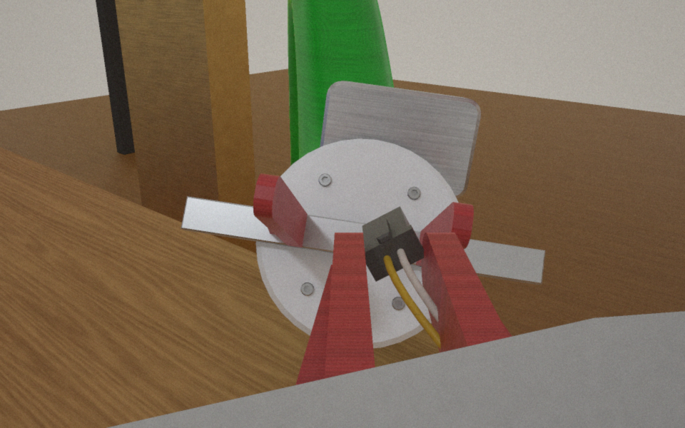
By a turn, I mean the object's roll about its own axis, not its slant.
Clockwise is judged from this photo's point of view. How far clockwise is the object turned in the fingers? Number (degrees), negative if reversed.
-28
